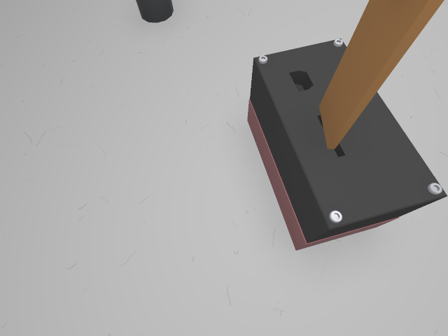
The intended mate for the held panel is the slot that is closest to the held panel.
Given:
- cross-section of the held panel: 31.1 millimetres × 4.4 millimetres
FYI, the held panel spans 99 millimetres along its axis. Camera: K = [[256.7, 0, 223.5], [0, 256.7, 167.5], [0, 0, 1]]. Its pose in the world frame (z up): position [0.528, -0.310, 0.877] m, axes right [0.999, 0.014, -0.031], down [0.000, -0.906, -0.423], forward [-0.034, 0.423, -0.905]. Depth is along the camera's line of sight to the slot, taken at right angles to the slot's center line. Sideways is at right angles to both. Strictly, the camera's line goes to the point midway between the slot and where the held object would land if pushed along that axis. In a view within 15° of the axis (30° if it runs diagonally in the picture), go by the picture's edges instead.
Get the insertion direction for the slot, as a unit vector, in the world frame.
[0.00, 0.00, -1.00]
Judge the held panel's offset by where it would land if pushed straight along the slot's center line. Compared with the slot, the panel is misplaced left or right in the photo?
Left
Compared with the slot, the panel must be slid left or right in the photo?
Right
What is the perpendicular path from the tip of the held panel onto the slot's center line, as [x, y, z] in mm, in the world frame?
[4.4, -1.6, 0.0]
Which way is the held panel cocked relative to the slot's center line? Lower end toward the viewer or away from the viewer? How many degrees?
0°
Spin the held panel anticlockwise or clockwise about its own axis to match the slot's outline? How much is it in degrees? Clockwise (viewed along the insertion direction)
anticlockwise, 15°
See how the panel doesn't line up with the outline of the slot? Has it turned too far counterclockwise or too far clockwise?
clockwise
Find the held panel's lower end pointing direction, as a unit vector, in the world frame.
[0.00, 0.00, -1.00]
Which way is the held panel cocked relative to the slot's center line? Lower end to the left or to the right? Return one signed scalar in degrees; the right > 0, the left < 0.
0
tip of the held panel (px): (326, 126)
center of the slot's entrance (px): (330, 134)
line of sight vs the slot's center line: 38°
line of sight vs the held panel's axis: 39°
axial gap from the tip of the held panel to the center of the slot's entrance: 6.6 mm
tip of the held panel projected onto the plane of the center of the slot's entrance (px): (323, 132)
